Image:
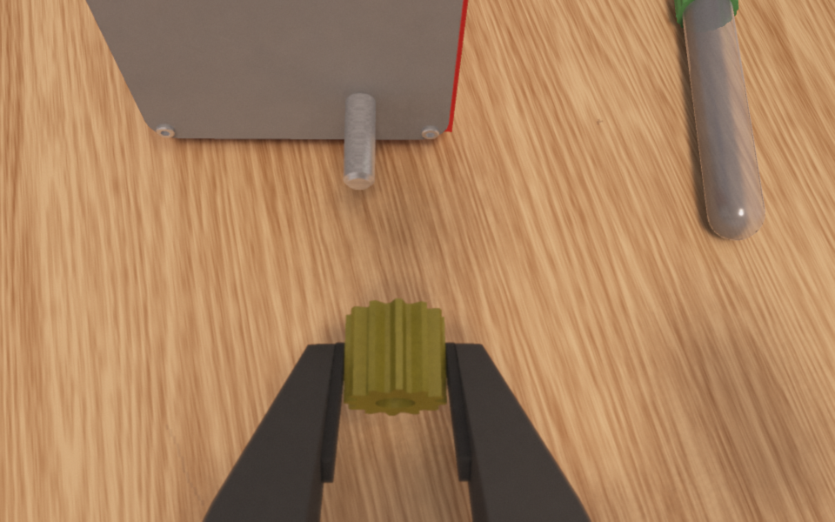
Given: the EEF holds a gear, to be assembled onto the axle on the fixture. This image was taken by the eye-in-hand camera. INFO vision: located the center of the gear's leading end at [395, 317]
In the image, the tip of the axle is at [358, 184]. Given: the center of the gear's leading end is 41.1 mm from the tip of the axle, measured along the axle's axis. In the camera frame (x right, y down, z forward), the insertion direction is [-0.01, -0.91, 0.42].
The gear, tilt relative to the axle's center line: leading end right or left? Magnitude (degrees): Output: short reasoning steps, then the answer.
Leading end at [395, 317]
20 mm back along its center line: [395, 398]
If it were straight, that would be at [395, 398]
The difference has a component of 0.0 px left
At about 4.32 px/mm, that's 0.0 / 4.32 = 0.0 mm
Its back end leans asin(0.0 / 20) = 0° that way
=> 0 degrees

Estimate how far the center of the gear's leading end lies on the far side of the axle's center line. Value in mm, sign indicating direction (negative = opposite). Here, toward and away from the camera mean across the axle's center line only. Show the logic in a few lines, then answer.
Leading end at [395, 317], axle at [358, 184]
Gap along the axis ≈ 41.1 mm
Pushed straight on, it lands at [394, 170]
Its miss has a component of 14.1 px to the near side
Scale that way ≈ 1.92 px/mm
Offset = 14.1 / 1.92 = 7.3 mm
=> -7.3

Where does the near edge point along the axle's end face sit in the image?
[358, 178]

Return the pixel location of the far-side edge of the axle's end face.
[359, 189]

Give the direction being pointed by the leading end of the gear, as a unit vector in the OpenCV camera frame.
[-0.01, -0.91, 0.42]
